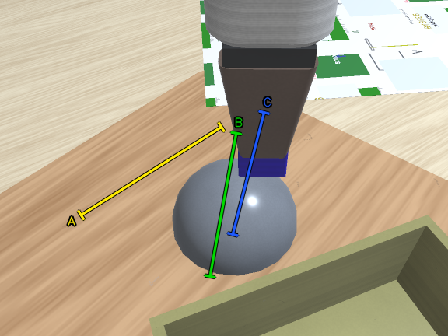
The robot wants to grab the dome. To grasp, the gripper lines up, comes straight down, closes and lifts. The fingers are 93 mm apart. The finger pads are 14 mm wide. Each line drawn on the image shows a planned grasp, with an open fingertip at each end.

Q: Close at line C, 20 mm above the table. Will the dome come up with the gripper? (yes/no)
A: no
